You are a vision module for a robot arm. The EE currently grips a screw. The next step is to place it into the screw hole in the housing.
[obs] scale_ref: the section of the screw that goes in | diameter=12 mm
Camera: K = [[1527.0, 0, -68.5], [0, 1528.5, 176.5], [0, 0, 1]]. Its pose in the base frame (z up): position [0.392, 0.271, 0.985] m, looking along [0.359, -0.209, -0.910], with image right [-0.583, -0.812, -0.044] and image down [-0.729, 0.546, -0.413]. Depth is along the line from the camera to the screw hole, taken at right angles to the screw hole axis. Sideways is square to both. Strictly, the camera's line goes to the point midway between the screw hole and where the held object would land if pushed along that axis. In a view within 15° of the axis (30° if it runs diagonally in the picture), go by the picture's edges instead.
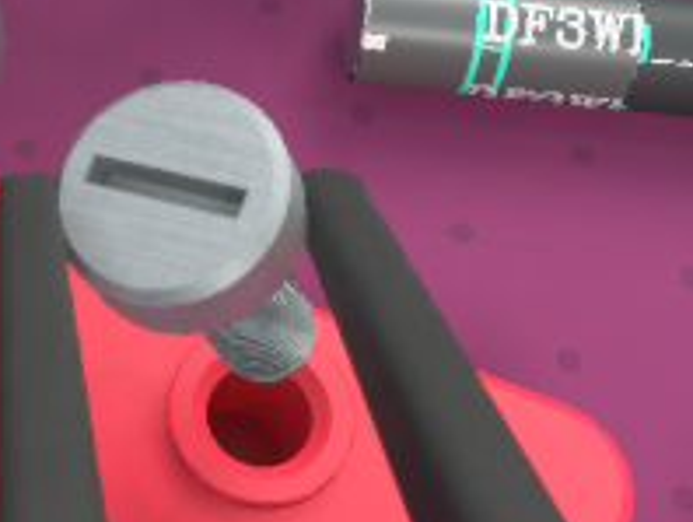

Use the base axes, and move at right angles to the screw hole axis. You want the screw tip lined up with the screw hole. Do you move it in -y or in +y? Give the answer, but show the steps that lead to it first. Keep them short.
Move right ≈ 3.7 mm, along [-0.92, -0.40, 0.00]
Move away from the camera ≈ -2.8 mm, along [0.40, -0.92, 0.00]
y: 3.7 × -0.4 + -2.8 × -0.92 = 1.1 mm
Answer: +y
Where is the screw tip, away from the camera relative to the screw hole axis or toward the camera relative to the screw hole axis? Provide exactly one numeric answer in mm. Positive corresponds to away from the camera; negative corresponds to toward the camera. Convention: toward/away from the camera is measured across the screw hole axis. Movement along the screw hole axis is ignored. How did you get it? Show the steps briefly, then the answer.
Tip at [266, 334], screw hole at [261, 411]
Gap along the axis ≈ 17.6 mm
Pushed straight in, it lands at [244, 378]
Its miss has a component of 21.2 px away from the camera
Scale that way ≈ 7.52 px/mm
Offset = 21.2 / 7.52 = 2.8 mm
Answer: 2.8
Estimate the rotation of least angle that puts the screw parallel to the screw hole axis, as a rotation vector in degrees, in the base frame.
[16, -13, 0]
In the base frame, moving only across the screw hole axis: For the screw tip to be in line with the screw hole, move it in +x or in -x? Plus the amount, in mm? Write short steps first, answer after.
Move right ≈ 3.7 mm, along [-0.92, -0.40, 0.00]
Move away from the camera ≈ -2.8 mm, along [0.40, -0.92, 0.00]
x: 3.7 × -0.92 + -2.8 × 0.4 = -4.5 mm
Answer: -x, 4.5 mm
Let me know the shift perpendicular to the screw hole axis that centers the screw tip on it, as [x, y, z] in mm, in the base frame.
[-4.5, 1.1, 0.0]
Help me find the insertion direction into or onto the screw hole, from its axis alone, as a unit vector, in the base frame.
[0.00, 0.00, -1.00]
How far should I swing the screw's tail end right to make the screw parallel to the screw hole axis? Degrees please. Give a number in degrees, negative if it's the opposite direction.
18
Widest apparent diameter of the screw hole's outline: 110 px
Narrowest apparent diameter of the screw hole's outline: 100 px
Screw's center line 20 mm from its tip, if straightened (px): [296, 272]
